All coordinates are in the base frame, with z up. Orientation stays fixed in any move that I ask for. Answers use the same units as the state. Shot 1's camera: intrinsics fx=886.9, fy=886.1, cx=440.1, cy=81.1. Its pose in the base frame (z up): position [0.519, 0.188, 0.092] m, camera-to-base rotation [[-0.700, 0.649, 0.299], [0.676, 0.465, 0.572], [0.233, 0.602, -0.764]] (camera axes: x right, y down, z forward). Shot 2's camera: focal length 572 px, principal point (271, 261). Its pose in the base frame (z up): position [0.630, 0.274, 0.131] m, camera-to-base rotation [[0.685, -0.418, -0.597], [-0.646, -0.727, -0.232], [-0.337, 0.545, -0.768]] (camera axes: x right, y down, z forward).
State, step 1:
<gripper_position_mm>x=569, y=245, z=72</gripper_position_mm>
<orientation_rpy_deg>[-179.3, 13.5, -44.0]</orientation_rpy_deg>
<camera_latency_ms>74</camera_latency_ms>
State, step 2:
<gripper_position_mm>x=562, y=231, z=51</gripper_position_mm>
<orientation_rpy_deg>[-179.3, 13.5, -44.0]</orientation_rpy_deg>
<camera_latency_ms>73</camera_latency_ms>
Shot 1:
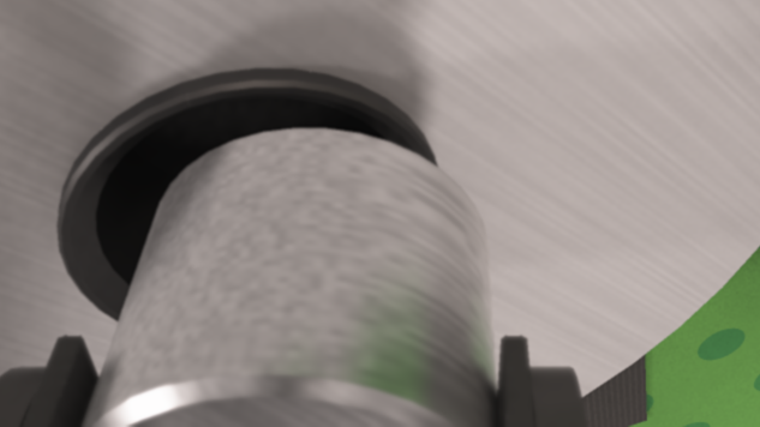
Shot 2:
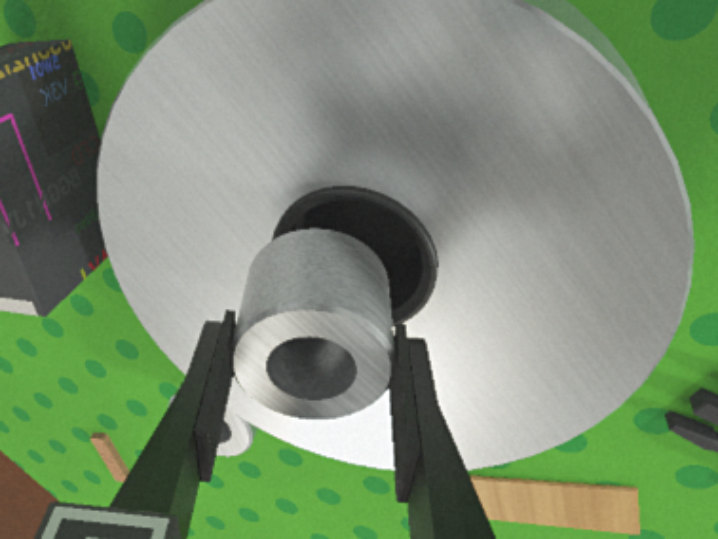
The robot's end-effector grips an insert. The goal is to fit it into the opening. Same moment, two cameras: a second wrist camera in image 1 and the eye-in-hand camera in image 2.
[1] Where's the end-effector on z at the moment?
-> 51
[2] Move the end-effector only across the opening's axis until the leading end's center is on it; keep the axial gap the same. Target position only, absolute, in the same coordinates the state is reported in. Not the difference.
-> x=568, y=229, z=51
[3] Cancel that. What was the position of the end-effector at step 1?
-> x=569, y=245, z=72
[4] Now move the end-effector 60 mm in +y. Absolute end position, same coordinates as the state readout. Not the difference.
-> x=562, y=291, z=51
